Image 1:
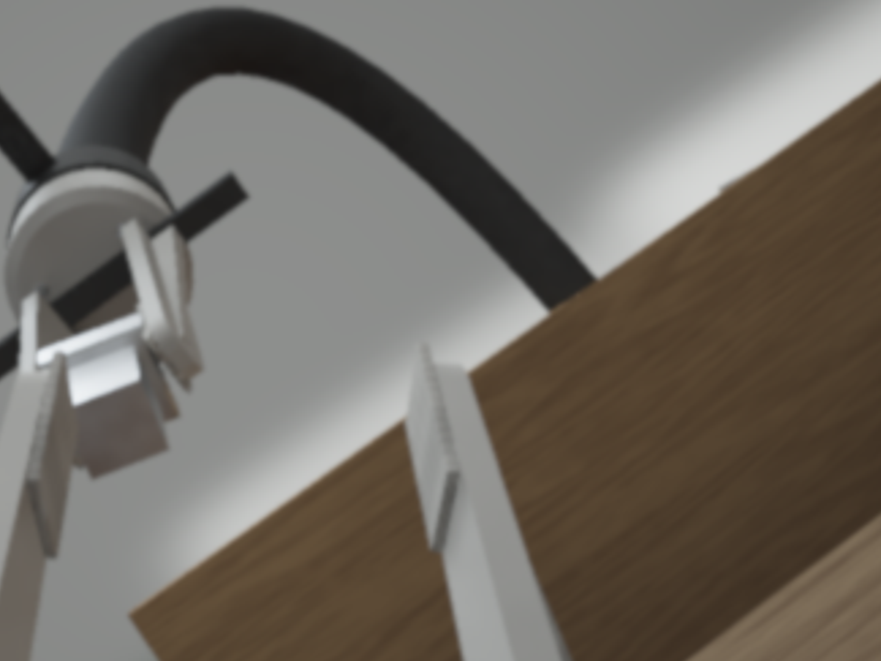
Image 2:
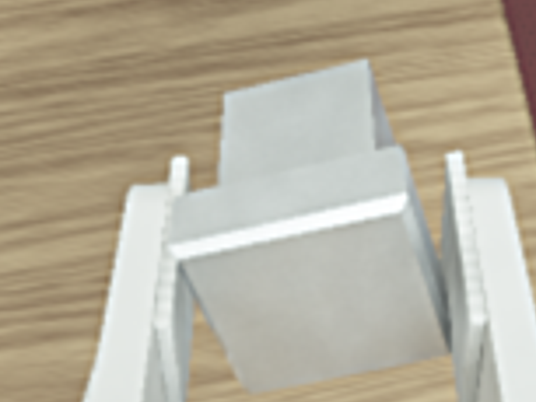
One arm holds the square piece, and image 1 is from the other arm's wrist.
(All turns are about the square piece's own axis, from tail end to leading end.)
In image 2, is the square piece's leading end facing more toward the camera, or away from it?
away
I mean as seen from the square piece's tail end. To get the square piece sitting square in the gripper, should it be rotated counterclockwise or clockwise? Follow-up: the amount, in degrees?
15.5° clockwise
